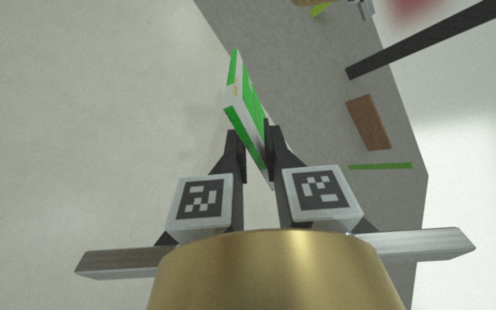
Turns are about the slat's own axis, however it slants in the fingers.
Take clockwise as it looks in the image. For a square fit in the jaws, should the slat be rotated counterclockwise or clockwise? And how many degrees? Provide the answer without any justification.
18 degrees clockwise

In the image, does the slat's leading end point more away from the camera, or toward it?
away

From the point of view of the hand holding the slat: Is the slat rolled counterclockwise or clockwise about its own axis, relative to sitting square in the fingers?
counterclockwise

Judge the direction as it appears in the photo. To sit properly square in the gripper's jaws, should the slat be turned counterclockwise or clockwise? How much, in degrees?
18 degrees clockwise
